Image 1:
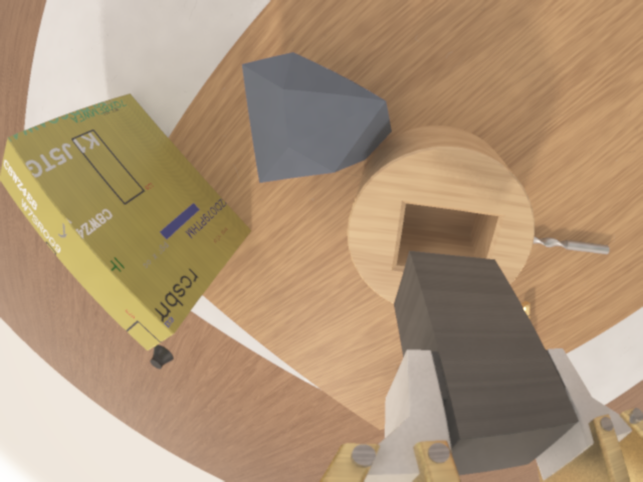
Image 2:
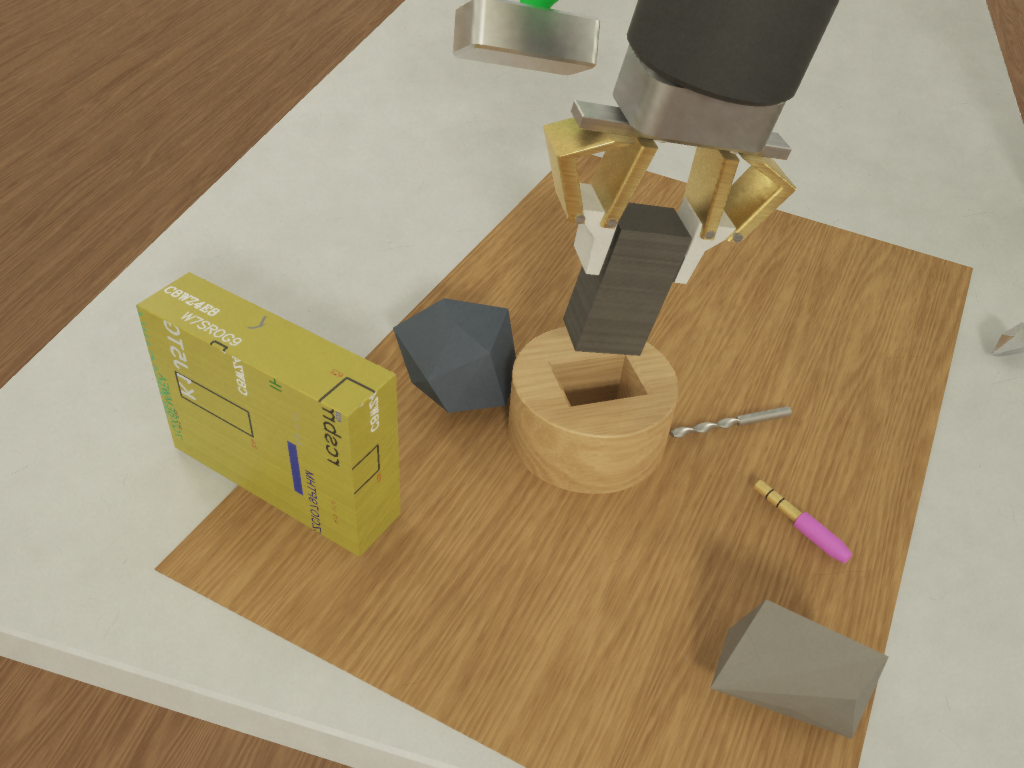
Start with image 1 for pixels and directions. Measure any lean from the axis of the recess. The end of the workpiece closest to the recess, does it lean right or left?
It leans left.
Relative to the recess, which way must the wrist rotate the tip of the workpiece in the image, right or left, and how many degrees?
Right, 10.2 degrees
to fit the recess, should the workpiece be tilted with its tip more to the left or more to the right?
right
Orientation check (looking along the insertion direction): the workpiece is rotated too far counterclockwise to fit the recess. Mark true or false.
False
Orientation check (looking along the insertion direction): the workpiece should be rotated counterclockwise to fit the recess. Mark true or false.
True
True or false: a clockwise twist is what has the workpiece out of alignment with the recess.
True
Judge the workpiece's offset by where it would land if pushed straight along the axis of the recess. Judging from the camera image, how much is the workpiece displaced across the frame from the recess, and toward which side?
3 mm toward the left
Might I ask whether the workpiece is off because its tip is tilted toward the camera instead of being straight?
Yes
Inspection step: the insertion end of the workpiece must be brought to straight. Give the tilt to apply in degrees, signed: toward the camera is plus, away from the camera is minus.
-4.4°
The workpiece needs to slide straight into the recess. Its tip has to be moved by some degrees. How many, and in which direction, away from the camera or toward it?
4.4 degrees, away from the camera.
